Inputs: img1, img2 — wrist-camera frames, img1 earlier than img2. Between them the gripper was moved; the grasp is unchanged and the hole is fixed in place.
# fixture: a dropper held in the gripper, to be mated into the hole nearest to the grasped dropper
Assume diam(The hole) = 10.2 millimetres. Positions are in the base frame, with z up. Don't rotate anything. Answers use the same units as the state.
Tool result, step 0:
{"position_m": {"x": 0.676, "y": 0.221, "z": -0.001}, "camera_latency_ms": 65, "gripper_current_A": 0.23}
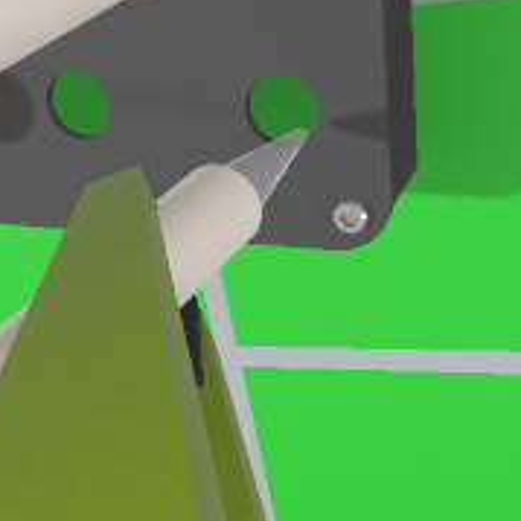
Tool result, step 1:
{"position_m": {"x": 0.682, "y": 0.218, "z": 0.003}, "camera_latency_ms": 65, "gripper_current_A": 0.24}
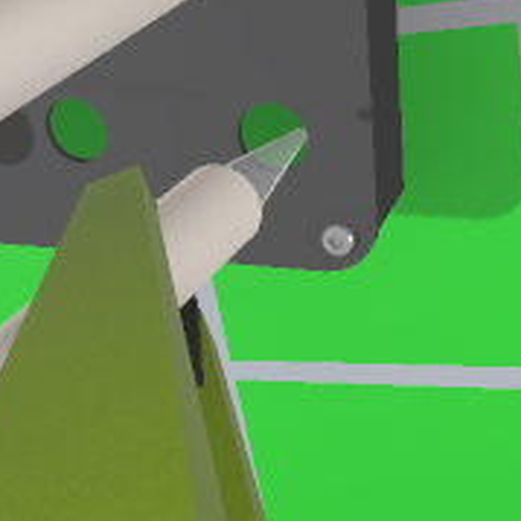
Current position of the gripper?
{"x": 0.682, "y": 0.218, "z": 0.003}
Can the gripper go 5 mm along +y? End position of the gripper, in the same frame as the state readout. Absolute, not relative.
{"x": 0.682, "y": 0.223, "z": 0.003}
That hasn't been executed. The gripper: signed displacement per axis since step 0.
{"x": 0.006, "y": -0.003, "z": 0.004}
